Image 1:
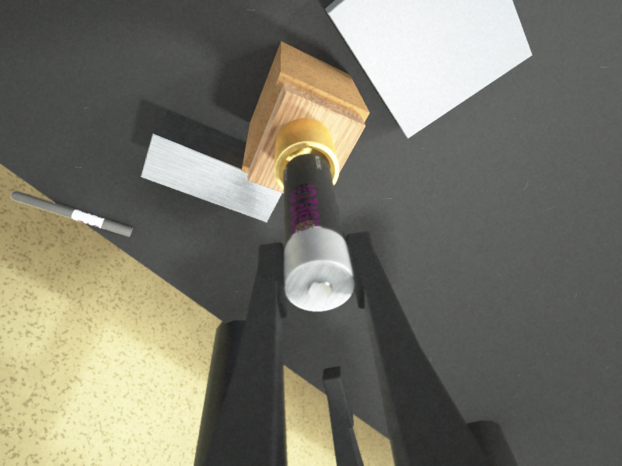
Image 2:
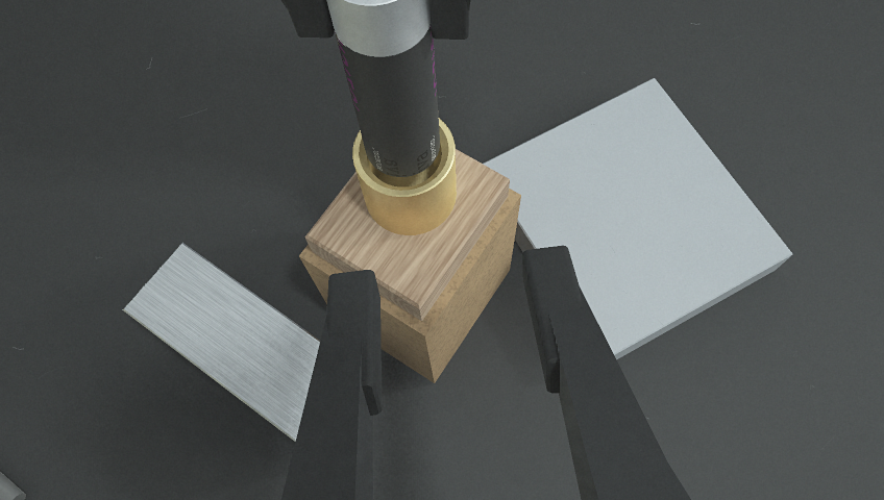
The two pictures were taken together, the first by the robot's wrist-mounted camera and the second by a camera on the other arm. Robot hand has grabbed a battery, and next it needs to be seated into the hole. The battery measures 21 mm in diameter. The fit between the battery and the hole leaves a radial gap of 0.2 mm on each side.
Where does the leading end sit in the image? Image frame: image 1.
x=307, y=175
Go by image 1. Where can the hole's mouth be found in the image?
x=307, y=172
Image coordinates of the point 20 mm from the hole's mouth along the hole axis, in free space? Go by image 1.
x=309, y=195
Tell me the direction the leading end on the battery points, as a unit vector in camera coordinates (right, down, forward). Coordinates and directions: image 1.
[-0.06, -0.60, 0.80]
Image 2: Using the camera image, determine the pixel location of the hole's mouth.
x=403, y=149
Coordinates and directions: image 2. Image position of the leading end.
x=402, y=144
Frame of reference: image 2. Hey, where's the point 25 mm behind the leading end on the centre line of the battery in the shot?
x=394, y=93
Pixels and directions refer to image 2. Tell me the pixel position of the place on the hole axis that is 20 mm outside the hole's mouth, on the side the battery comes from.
x=397, y=111
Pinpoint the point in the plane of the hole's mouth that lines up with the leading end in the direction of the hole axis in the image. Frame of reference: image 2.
x=403, y=149
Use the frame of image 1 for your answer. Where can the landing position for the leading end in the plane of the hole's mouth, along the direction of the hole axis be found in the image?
x=306, y=171
